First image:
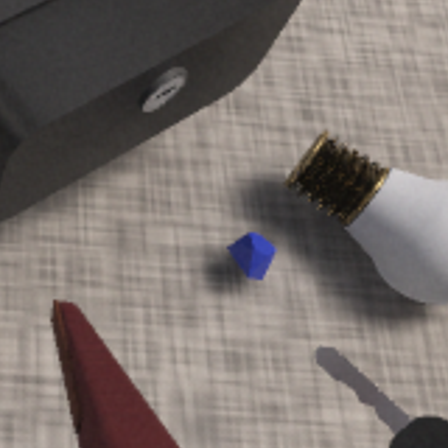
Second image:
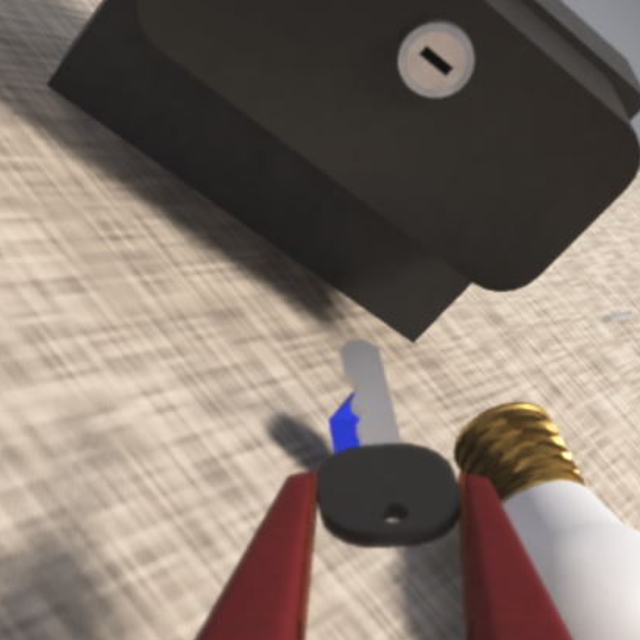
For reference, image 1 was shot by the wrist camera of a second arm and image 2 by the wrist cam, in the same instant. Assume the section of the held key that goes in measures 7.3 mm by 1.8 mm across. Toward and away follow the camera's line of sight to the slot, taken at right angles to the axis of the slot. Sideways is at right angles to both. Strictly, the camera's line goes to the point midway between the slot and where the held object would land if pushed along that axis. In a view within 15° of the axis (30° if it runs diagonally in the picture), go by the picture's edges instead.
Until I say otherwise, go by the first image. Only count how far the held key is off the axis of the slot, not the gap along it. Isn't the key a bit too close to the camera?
No
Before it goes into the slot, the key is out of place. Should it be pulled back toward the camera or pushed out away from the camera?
Pulled back
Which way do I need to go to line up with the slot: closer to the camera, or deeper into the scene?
Closer to the camera.
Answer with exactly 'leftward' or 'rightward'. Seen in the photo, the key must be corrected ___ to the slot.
rightward
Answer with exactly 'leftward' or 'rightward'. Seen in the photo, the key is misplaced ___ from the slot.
leftward
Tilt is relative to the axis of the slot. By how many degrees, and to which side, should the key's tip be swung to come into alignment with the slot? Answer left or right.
7 degrees, right
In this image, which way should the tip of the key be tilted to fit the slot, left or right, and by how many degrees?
Right, 7 degrees
